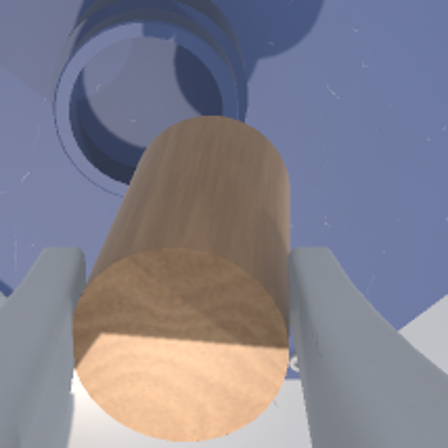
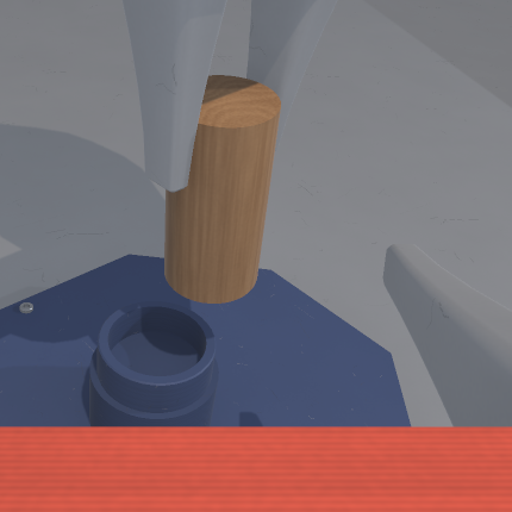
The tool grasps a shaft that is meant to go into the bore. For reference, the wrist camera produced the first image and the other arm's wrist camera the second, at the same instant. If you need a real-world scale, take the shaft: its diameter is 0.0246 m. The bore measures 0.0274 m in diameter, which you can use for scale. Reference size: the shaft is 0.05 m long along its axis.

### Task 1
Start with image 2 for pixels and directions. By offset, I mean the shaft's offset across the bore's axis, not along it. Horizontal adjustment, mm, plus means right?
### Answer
-12 mm

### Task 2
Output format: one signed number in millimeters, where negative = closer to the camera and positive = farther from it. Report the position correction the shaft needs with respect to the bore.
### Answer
-5

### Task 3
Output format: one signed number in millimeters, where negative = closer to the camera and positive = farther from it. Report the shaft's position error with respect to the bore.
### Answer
5

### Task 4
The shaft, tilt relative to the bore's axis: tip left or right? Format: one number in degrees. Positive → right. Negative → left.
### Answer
3

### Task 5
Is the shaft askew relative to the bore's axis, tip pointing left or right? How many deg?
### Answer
Right, 3 deg

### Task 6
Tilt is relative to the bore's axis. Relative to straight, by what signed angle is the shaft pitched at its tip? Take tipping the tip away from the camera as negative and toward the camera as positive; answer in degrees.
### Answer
-4°

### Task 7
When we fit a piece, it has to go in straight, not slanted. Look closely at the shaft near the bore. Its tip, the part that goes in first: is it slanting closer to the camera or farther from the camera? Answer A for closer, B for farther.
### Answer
B
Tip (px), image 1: (211, 191)
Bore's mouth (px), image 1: (146, 114)
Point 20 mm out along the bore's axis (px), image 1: (139, 149)
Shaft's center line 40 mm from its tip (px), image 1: (186, 309)
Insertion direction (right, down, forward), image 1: [0.02, -0.39, 0.92]
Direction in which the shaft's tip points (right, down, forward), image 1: [0.10, -0.39, 0.91]
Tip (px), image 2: (210, 270)
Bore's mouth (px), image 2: (157, 339)
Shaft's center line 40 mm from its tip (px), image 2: (221, 138)
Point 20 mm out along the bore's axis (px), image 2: (162, 283)
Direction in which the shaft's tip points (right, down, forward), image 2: [-0.04, 0.78, 0.62]
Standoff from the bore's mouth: 22 mm
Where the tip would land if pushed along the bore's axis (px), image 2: (201, 332)
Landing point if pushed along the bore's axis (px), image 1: (211, 147)
